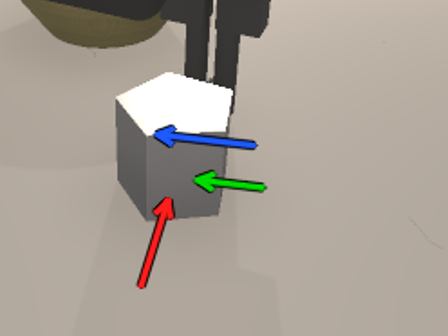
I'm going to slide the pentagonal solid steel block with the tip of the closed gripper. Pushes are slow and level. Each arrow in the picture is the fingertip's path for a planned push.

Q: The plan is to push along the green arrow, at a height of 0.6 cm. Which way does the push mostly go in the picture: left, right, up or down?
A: left

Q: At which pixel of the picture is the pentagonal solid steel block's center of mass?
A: [176, 147]

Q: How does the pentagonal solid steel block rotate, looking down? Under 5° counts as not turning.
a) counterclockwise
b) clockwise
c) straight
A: c
